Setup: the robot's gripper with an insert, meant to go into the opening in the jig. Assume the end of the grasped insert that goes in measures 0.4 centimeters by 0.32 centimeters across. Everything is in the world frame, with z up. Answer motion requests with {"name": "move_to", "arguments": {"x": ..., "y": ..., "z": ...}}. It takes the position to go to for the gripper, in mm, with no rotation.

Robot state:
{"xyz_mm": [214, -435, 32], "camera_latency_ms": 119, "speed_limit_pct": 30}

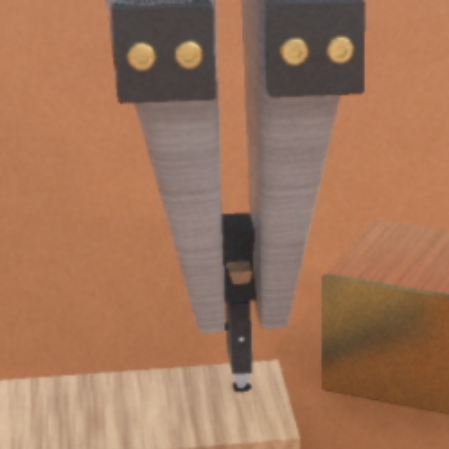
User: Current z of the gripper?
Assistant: 32 mm

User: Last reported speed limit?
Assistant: 30%

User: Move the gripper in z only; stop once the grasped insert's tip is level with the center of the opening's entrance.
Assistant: {"name": "move_to", "arguments": {"x": 214, "y": -435, "z": 32}}
